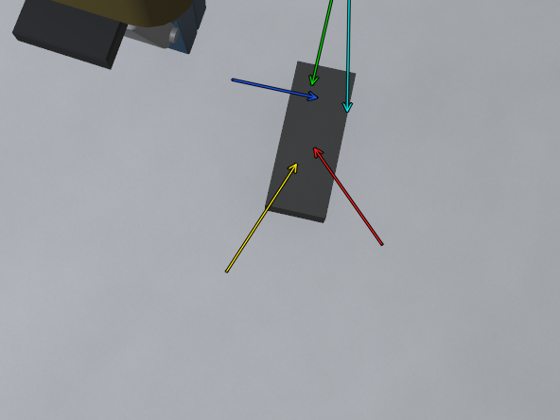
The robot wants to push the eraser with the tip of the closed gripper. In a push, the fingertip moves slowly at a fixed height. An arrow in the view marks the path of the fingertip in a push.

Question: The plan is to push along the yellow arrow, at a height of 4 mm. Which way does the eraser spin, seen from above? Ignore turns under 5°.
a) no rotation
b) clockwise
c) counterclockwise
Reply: a
